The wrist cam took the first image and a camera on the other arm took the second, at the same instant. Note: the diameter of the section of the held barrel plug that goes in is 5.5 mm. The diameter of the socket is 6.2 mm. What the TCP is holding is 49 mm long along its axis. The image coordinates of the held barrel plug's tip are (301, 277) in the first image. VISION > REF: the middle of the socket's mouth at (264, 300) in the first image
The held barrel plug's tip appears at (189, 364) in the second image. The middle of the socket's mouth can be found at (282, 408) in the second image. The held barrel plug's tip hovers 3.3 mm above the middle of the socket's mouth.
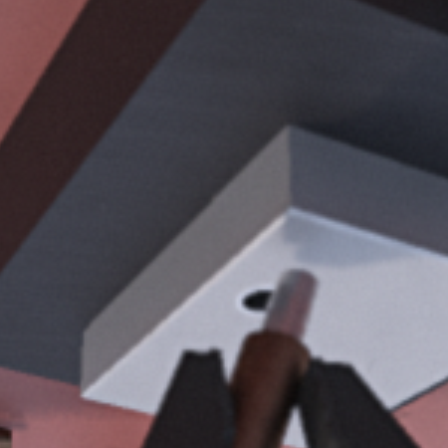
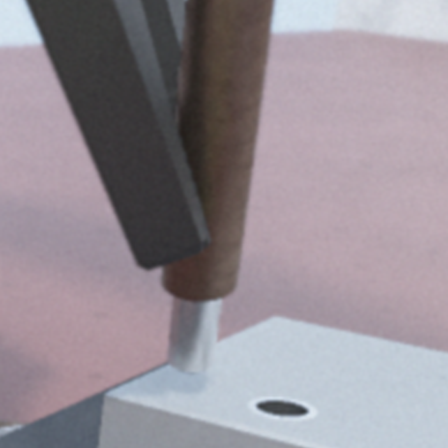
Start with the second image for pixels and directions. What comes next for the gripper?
Tilt the held barrel plug's tail end 17.7° farther from the camera, pivoting on its tip. Move the held barrel plug 11.4 mm right and 2.4 mm closer to the camera. Then guide it straight in.
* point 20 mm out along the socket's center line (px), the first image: (267, 434)
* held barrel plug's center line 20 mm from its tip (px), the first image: (255, 411)
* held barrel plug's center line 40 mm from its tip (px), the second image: (229, 12)
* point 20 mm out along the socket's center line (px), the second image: (315, 231)
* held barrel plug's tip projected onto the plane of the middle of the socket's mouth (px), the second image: (185, 391)
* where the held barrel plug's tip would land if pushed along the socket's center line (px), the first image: (300, 255)
